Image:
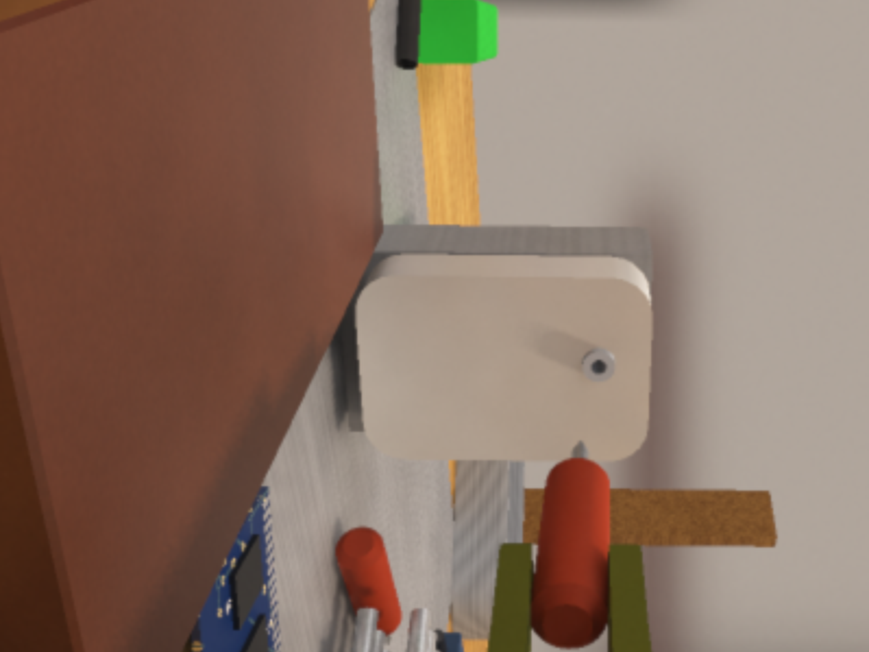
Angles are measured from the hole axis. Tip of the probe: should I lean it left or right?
Left.
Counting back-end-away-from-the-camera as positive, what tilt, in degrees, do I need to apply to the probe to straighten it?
2 degrees
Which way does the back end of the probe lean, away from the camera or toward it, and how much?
Toward the camera, 2 degrees.
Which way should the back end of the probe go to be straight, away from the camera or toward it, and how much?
Away from the camera, 2 degrees.
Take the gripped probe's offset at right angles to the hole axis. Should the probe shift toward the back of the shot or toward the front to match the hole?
Toward the back
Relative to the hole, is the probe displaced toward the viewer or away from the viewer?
Toward the viewer
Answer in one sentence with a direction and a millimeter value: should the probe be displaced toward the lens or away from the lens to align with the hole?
It should be displaced 4 mm away from the lens.
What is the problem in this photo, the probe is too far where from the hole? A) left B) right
A
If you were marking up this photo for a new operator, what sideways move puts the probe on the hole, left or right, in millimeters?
Right, 4 mm
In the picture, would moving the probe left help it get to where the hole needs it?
No
